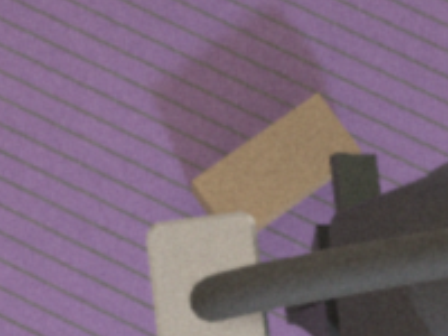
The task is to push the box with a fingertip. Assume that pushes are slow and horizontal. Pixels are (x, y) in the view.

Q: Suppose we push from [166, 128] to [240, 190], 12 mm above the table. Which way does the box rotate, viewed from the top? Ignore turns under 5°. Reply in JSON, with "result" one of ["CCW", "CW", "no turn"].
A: {"result": "CCW"}
